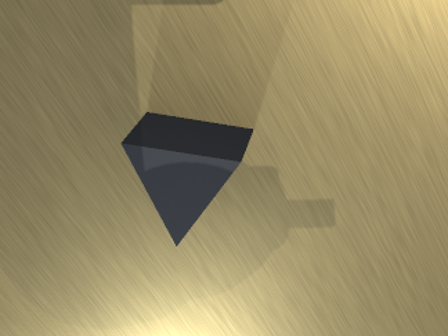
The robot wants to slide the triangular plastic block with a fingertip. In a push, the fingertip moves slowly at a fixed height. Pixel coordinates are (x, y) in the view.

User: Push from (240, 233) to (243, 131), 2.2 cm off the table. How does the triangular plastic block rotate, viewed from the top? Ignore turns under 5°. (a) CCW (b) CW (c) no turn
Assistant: a
